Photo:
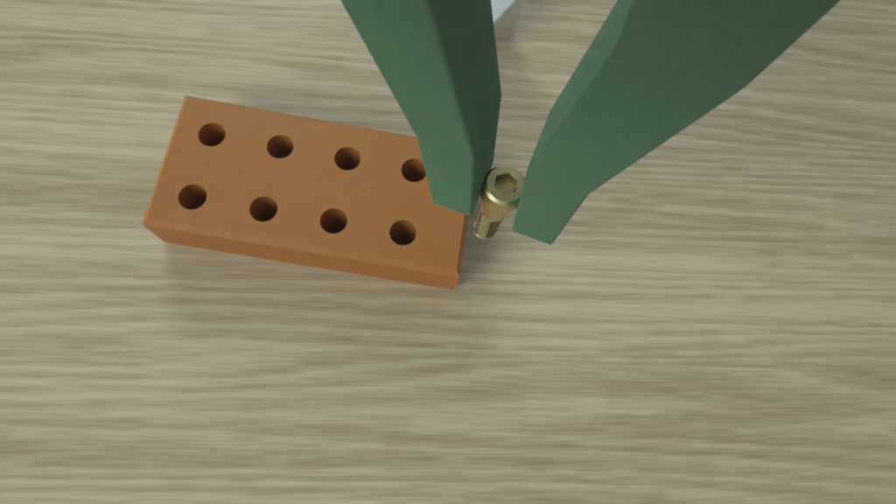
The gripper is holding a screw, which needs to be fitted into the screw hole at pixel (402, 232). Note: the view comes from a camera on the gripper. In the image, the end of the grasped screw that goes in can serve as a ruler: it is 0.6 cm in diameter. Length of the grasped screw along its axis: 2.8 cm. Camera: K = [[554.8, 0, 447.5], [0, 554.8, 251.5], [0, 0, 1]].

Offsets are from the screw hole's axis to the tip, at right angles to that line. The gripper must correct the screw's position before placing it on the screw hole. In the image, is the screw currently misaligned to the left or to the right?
To the right
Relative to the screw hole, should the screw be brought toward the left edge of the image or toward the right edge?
It should be brought toward the left edge.
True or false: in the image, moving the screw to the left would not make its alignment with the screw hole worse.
True
